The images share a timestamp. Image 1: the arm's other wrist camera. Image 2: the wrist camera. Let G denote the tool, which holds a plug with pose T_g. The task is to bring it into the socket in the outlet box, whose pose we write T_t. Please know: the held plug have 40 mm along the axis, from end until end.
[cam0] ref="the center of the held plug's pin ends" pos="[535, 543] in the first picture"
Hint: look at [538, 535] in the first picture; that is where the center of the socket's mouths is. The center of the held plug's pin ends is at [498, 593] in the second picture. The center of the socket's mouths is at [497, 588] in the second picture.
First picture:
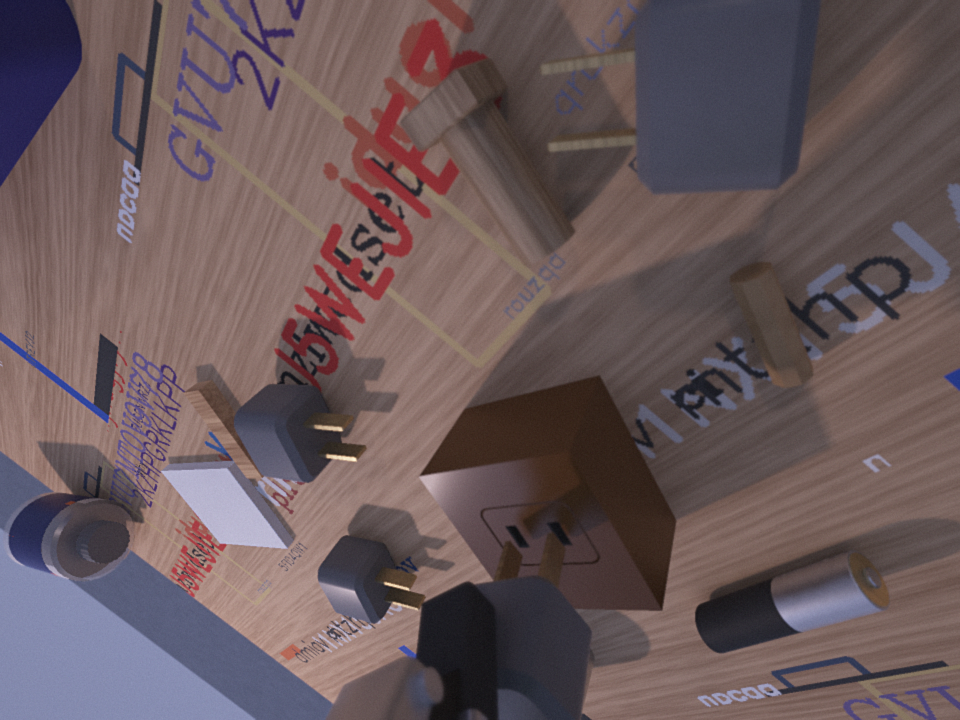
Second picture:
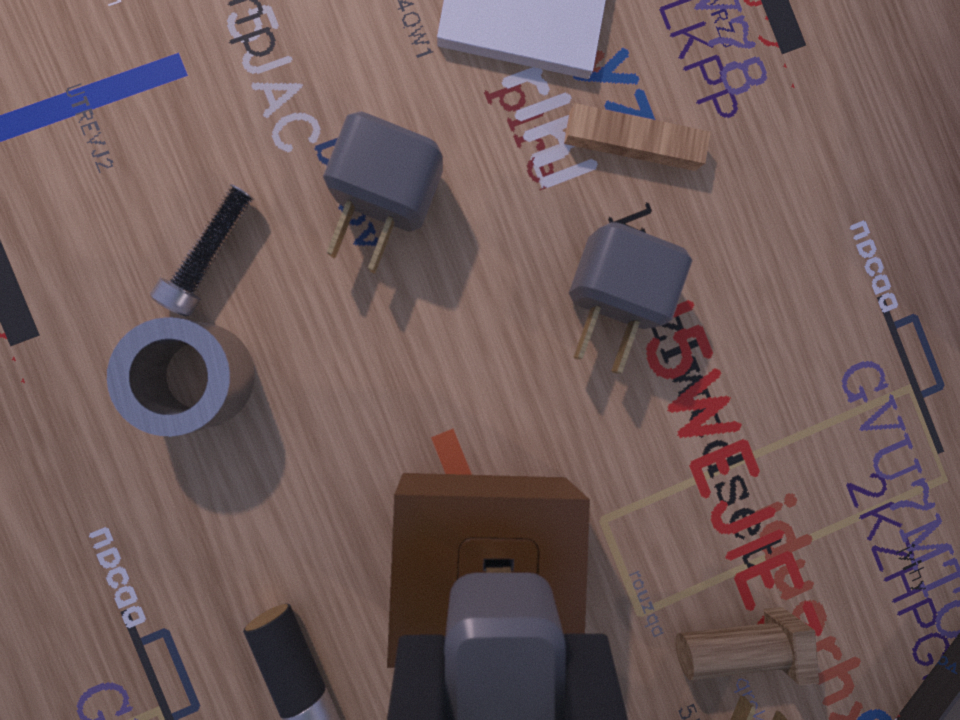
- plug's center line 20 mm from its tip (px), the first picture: [516, 617]
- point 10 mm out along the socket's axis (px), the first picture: [525, 567]
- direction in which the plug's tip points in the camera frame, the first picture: [0.28, -0.56, 0.77]
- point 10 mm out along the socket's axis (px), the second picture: [501, 605]
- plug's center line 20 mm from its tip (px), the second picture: [501, 637]
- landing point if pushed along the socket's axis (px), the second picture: [497, 589]
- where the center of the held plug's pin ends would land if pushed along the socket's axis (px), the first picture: [538, 535]
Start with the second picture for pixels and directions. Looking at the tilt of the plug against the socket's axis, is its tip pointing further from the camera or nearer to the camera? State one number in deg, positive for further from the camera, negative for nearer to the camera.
-4
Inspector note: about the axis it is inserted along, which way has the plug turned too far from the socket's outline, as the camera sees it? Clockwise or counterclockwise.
counterclockwise
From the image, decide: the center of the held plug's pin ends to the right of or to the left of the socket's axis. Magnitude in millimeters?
0 mm
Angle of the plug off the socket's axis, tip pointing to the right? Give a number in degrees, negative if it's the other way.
5
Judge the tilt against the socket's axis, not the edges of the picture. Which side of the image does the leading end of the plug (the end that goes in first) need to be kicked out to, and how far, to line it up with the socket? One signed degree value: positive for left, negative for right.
5°
